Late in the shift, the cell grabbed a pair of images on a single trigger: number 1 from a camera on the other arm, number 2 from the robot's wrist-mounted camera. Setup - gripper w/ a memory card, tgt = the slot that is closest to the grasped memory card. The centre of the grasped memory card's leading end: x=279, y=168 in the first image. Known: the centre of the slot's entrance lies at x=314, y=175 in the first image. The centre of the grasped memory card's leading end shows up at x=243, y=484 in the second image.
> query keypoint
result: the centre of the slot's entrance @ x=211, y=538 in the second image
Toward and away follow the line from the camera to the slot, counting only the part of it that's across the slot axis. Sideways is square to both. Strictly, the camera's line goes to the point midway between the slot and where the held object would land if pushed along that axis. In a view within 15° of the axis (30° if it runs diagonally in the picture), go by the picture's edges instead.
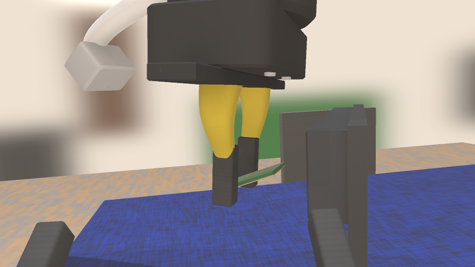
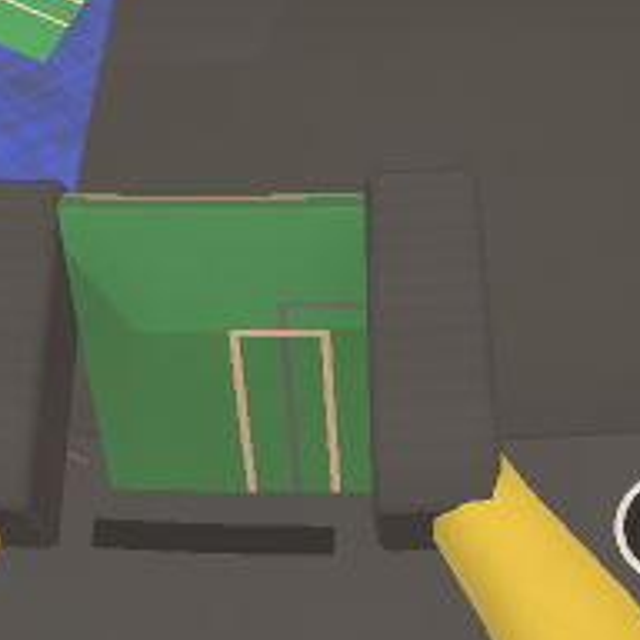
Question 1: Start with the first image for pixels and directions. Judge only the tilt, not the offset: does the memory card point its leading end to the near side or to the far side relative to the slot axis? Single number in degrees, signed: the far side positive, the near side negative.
-6
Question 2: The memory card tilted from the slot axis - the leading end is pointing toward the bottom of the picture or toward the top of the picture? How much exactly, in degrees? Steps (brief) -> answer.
Leading end at x=279, y=168
20 mm back along its center line: x=245, y=179
If it were straight, that would be at x=242, y=166
The difference has a component of 12.6 px toward the bottom of the picture
At about 1.91 px/mm, that's 12.6 / 1.91 = 6.6 mm
Its back end leans asin(6.6 / 20) = 19° that way, so its leading end points toward the top of the picture
=> Up, 19°
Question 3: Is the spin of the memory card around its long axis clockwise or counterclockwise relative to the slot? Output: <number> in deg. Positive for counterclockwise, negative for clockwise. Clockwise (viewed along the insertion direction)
2
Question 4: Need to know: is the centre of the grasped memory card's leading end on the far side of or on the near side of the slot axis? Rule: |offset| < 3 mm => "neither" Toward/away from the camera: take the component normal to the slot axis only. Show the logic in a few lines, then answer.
The first image: leading end at x=279, y=168, slot at x=314, y=175
The second image: leading end at x=243, y=484, slot at x=211, y=538
Let g be the gap along the axis, d the offset away from the first image's camera, and s the offset downward in the first image
s ≈ -2.7 mm
In the first image it looks 17.1 mm out along the axis: 0.99 g - 0.13 d = 17.1
In the second image it looks 4.6 mm across the axis (right is positive): 0.98 d + 0.19 s = 4.6
Solving: g = 18.0 mm, d = 5.2 mm
=> Far side
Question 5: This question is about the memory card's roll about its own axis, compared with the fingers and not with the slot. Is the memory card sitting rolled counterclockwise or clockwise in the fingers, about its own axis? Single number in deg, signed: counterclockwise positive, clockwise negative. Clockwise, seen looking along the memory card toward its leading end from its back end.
0
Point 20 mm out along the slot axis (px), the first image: x=272, y=173
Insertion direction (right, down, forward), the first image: [0.93, 0.00, -0.36]
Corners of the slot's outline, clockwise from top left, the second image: x=94, y=518, x=334, y=525, x=334, y=555, x=90, y=547
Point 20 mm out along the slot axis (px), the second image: x=178, y=461
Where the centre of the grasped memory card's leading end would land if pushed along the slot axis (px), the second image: x=266, y=551
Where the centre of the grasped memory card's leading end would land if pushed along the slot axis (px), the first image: x=315, y=169
